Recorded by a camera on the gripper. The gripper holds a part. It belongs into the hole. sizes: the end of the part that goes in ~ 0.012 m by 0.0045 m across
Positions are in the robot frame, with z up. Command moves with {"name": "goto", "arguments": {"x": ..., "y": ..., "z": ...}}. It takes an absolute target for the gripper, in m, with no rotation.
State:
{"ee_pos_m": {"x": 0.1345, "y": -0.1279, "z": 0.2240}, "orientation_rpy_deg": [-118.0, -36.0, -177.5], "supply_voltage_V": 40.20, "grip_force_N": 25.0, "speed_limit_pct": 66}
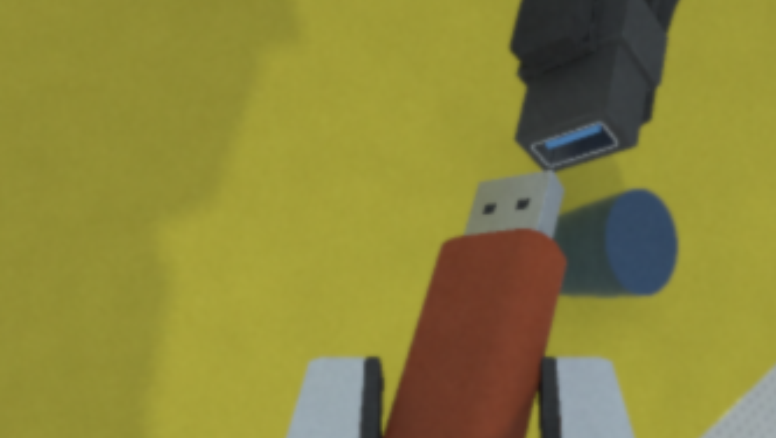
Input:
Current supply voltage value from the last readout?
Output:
40.20 V

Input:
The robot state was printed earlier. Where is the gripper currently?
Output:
{"x": 0.1345, "y": -0.1279, "z": 0.2240}

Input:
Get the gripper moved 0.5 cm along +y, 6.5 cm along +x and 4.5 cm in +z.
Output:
{"name": "goto", "arguments": {"x": 0.1995, "y": -0.1229, "z": 0.2690}}
